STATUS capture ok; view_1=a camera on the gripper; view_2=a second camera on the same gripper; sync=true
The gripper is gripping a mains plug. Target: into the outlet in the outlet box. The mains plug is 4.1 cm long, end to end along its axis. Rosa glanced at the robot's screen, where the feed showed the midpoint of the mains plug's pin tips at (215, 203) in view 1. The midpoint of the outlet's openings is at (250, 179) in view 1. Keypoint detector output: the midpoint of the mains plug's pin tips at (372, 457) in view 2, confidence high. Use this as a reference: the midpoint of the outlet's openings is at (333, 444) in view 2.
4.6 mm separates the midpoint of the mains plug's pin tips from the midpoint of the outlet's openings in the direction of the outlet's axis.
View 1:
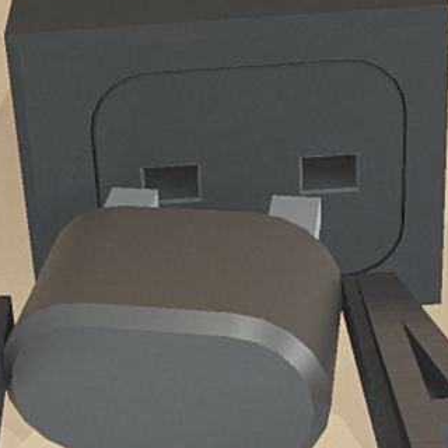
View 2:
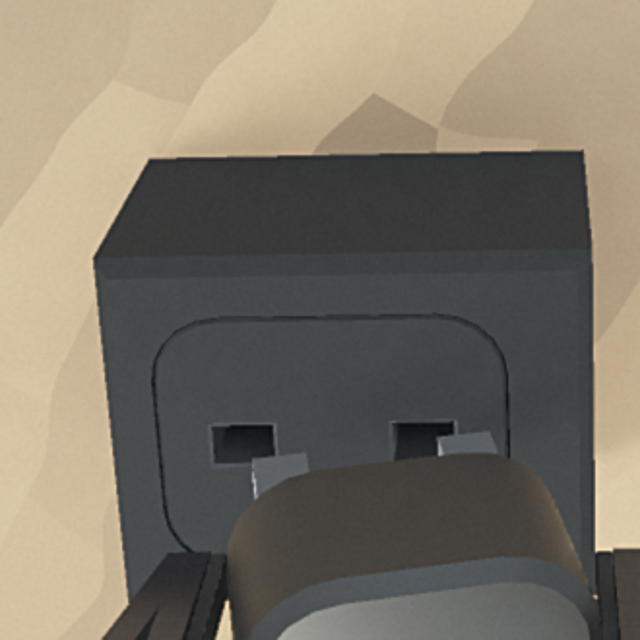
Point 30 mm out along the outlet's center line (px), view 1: (272, 305)
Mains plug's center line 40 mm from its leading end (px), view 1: (160, 393)
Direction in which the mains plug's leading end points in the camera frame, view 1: [0.20, -0.42, 0.88]
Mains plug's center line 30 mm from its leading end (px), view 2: (409, 605)
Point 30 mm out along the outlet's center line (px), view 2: (303, 590)
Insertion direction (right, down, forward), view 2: [0.00, -0.30, 0.95]
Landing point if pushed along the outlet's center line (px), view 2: (375, 437)
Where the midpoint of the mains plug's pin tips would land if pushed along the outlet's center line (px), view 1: (213, 186)
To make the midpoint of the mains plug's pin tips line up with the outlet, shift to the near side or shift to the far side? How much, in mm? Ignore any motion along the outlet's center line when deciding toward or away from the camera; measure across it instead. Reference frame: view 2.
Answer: Far side, 2 mm
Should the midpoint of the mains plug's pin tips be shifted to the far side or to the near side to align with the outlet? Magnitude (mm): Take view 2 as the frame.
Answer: Far side, 2 mm
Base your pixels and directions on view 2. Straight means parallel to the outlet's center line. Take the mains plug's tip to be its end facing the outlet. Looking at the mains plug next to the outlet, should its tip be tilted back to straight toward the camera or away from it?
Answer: Its tip should be tilted back toward the camera.
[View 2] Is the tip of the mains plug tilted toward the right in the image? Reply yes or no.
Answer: no
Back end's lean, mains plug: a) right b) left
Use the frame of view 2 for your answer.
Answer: a
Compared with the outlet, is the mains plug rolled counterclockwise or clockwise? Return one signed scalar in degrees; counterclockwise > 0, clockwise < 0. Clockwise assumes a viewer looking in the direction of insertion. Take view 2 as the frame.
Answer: -0.5
